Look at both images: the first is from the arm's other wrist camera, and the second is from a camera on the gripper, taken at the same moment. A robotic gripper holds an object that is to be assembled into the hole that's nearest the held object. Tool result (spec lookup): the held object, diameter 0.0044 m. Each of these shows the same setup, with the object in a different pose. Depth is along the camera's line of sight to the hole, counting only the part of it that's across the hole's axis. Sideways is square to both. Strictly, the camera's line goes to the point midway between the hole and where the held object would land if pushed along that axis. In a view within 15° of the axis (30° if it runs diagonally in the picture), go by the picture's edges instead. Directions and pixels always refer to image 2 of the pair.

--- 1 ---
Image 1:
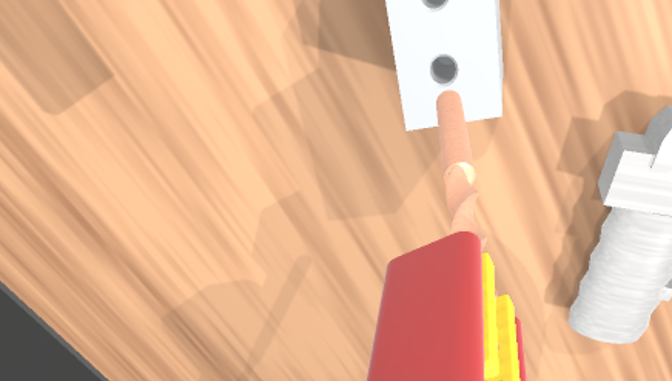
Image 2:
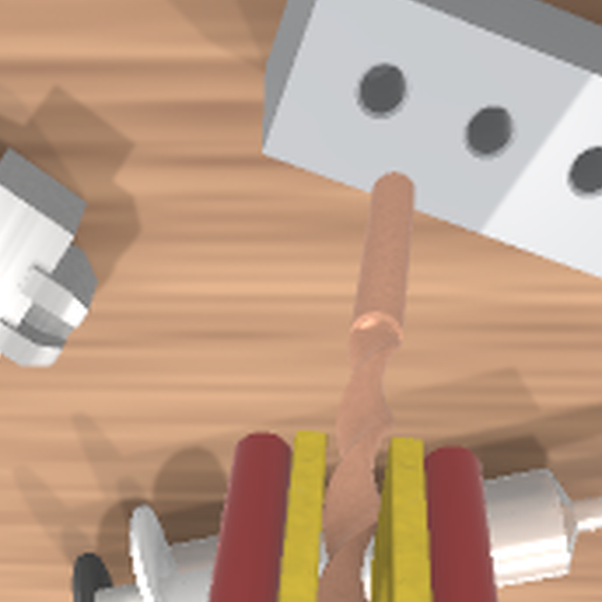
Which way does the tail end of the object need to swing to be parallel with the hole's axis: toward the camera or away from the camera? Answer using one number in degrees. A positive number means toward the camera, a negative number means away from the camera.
+2
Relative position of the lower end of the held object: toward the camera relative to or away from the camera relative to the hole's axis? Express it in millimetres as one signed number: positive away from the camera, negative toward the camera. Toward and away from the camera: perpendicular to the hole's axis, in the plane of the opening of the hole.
+2.8

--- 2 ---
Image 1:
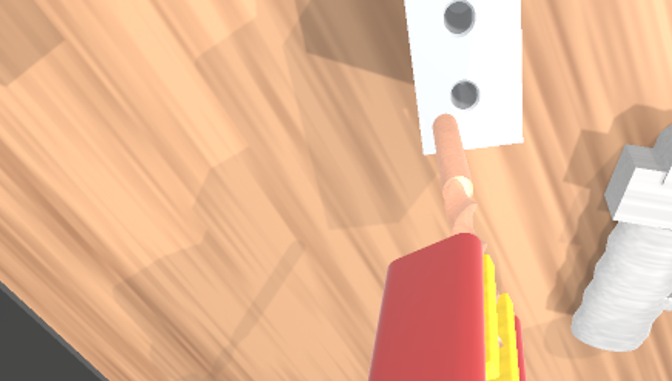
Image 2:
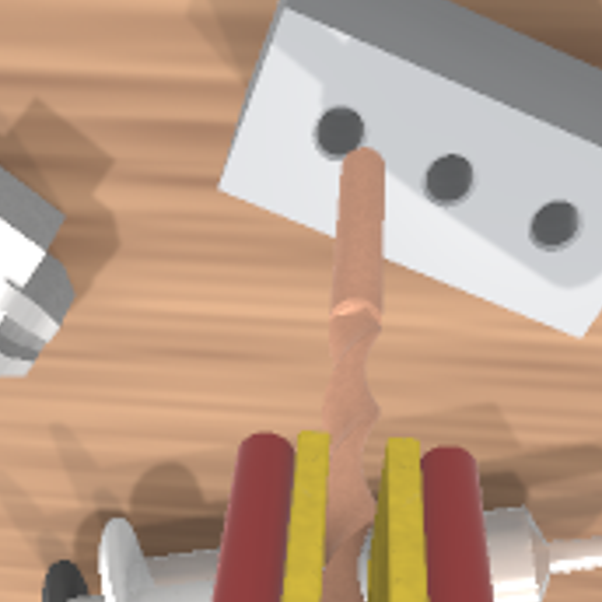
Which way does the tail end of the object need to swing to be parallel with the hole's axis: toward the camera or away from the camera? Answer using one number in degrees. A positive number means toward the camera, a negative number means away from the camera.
+6
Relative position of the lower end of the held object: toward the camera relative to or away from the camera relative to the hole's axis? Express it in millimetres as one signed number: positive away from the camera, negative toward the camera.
-2.3

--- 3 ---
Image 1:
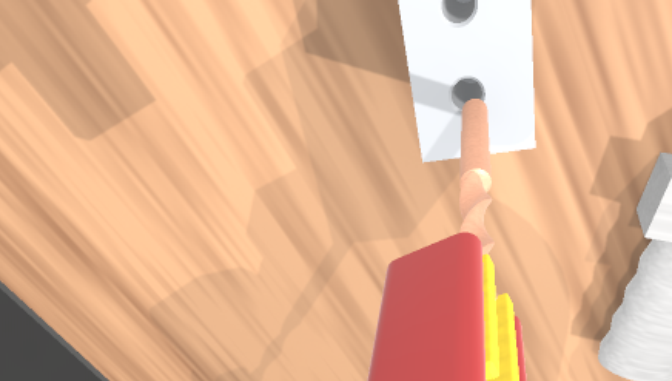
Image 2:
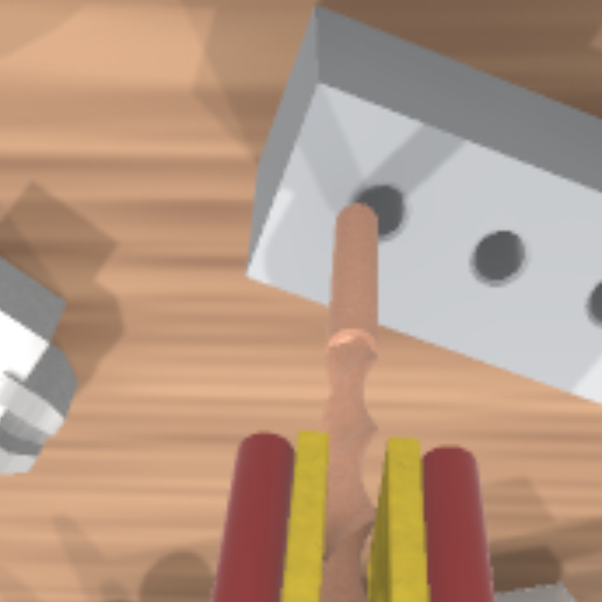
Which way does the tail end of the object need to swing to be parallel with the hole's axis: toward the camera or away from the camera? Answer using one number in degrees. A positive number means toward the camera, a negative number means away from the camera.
+2

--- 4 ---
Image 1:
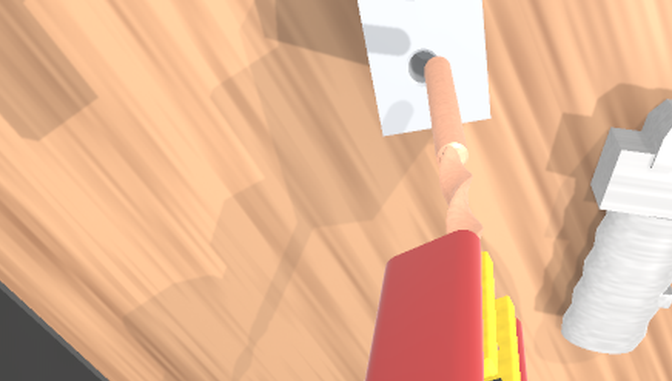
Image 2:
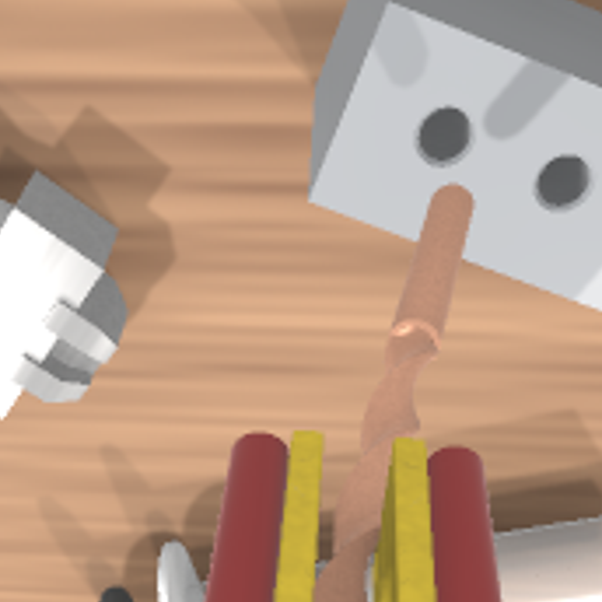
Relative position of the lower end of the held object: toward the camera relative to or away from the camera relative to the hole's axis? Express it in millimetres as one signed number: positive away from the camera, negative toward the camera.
+3.6

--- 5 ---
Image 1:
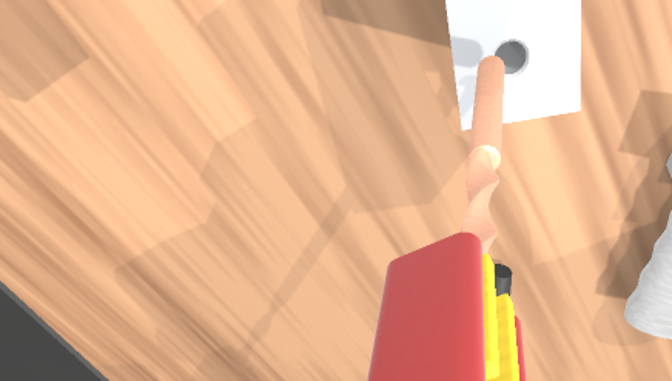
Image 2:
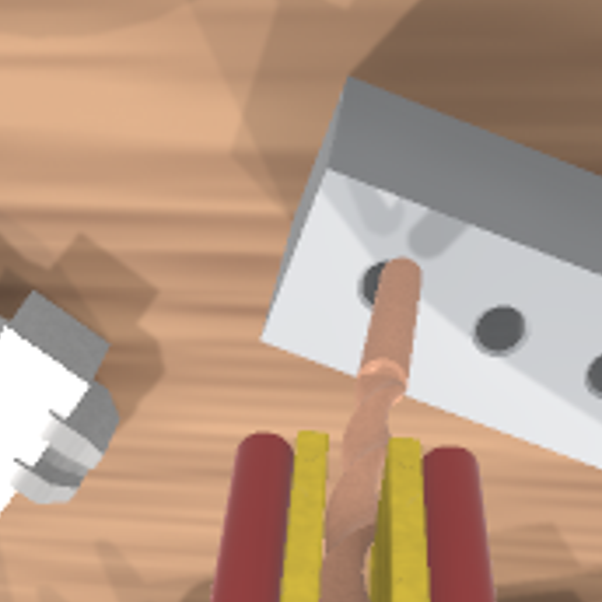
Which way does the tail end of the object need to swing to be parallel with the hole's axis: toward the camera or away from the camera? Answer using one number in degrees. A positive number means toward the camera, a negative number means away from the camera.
-3
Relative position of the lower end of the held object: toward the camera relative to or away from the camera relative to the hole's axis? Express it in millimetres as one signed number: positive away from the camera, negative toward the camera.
-2.6

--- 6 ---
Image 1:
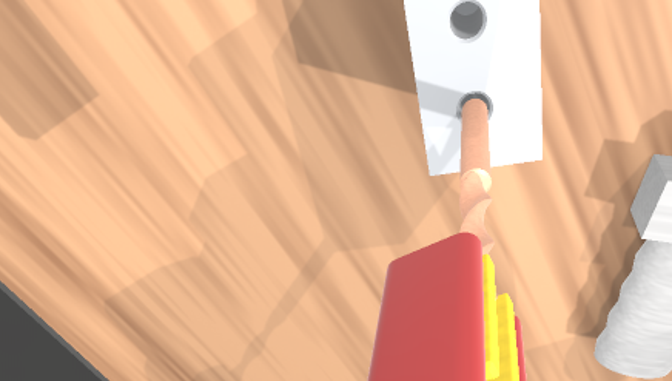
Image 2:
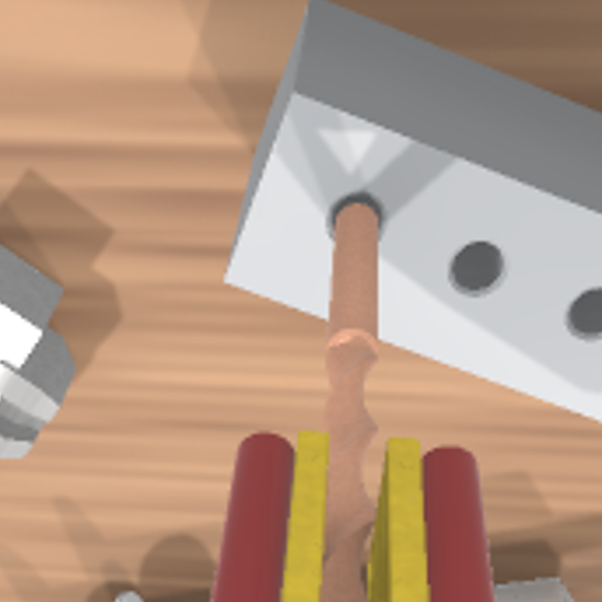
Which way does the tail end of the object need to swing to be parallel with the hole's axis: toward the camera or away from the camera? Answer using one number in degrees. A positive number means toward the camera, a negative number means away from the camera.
0
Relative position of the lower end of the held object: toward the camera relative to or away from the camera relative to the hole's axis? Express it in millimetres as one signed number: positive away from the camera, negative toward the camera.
0.0
